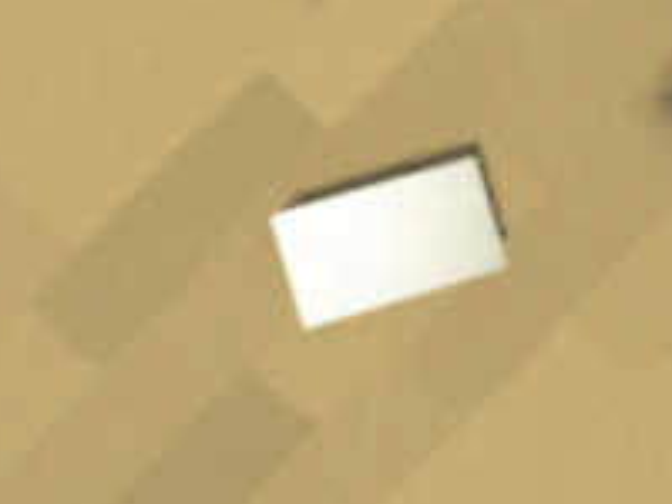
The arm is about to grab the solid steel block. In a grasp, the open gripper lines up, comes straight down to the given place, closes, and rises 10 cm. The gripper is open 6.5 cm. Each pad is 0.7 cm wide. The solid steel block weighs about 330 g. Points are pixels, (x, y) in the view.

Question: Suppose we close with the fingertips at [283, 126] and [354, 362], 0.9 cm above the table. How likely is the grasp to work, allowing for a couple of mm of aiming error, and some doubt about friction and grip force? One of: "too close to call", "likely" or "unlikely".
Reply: likely
